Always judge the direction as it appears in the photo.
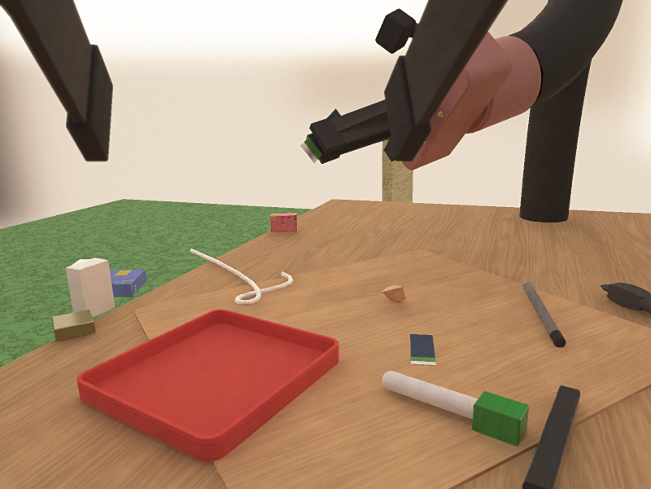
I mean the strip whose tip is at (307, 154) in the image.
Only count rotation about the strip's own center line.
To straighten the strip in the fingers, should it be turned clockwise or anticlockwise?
anticlockwise
